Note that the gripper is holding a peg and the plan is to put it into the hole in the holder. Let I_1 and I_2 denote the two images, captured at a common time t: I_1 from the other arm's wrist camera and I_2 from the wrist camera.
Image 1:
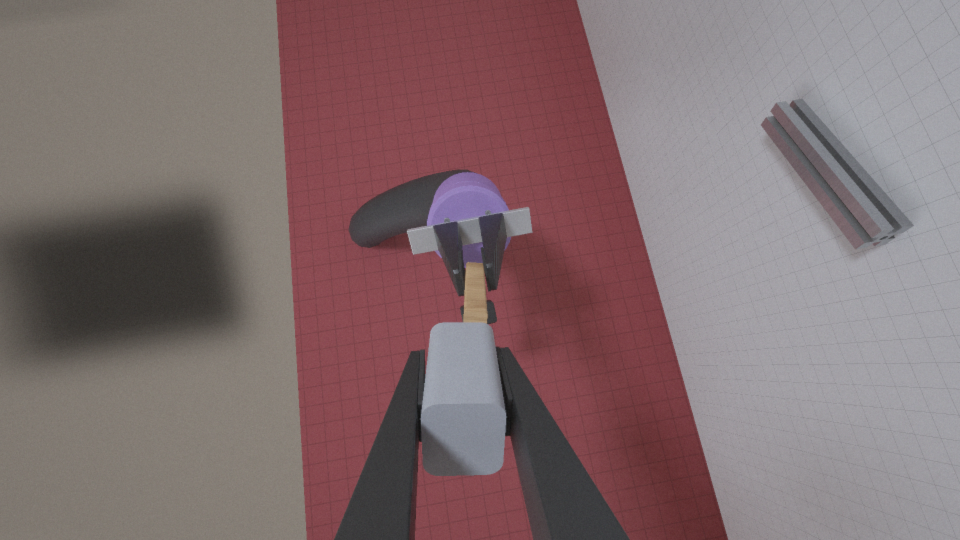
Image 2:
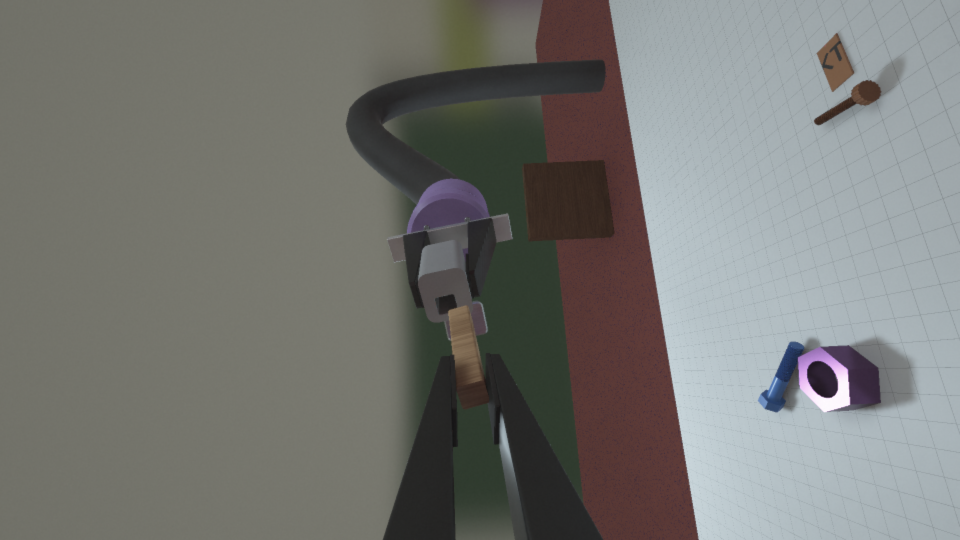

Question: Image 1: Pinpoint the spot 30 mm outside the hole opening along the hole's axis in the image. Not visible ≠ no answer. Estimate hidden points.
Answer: (459, 309)
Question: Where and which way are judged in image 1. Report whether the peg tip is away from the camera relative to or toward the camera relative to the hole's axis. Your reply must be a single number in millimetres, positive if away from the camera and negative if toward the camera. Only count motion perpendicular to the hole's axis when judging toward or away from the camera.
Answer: 0.4
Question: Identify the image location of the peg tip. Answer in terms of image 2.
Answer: (460, 316)
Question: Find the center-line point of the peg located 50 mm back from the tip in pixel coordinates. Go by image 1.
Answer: (474, 280)
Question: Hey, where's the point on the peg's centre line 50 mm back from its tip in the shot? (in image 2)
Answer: (469, 371)
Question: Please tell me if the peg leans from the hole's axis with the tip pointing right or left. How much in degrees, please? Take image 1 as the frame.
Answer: left, 2 deg
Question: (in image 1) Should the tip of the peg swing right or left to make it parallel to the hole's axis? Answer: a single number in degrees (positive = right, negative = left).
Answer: 2
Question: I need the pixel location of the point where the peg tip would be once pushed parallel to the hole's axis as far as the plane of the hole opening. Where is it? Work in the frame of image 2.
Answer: (459, 302)
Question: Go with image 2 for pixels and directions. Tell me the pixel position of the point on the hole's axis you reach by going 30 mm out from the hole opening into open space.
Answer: (447, 332)
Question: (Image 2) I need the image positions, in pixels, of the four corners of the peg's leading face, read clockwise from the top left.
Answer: (447, 310), (467, 304), (473, 322), (453, 328)
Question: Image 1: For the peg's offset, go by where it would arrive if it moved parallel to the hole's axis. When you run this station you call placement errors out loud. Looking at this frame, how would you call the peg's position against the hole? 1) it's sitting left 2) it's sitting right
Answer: 2
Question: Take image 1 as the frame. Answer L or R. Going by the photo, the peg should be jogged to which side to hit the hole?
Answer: L
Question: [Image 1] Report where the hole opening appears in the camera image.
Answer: (459, 342)
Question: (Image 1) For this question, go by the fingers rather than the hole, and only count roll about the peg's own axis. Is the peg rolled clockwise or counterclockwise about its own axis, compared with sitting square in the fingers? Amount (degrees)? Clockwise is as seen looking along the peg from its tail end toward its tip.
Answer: counterclockwise, 15 deg
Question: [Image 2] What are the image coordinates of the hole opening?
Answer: (446, 304)
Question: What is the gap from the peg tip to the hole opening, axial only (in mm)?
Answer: 17.0 mm
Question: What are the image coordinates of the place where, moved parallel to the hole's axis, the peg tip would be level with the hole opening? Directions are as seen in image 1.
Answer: (476, 342)
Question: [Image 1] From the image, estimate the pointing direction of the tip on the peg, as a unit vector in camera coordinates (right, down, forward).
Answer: [0.02, 0.38, -0.93]
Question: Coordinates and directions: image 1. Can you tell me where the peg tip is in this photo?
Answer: (475, 322)
